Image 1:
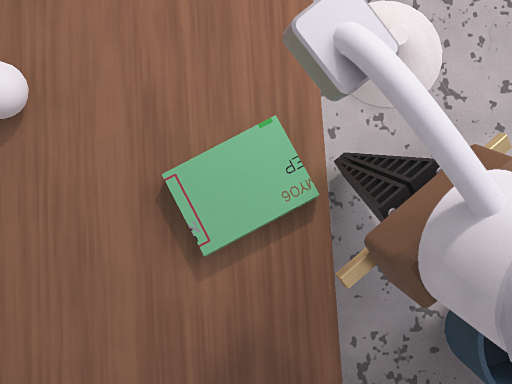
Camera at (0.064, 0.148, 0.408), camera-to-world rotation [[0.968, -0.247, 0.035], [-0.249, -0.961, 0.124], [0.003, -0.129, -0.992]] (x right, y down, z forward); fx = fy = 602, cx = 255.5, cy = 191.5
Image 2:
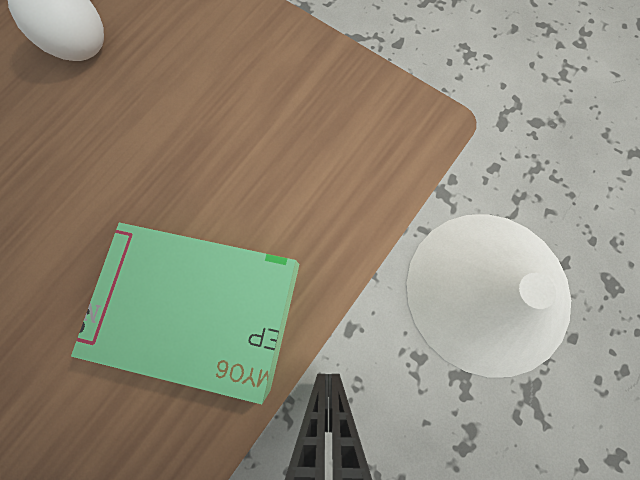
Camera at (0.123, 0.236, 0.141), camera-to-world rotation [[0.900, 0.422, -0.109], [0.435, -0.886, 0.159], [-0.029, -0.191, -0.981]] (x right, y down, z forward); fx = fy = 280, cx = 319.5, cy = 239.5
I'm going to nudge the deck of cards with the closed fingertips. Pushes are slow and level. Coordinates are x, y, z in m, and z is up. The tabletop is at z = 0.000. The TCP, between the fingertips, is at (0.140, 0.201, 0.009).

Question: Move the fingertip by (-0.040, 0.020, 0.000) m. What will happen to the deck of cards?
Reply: It slides, and turns counterclockwise by about 10° (seen from above).

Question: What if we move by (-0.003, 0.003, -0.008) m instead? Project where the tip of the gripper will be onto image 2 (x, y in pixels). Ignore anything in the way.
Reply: (324, 369)

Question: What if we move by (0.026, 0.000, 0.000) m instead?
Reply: (383, 414)
